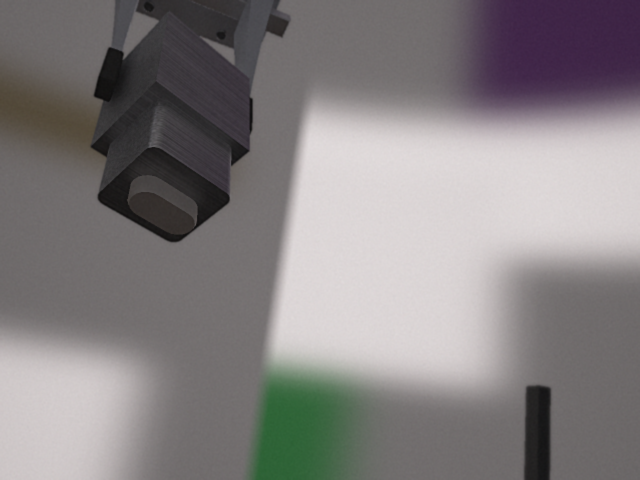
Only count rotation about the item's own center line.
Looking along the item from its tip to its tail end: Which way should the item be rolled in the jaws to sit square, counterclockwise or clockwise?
counterclockwise
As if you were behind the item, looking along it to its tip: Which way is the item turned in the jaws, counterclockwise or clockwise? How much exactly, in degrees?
22 degrees counterclockwise
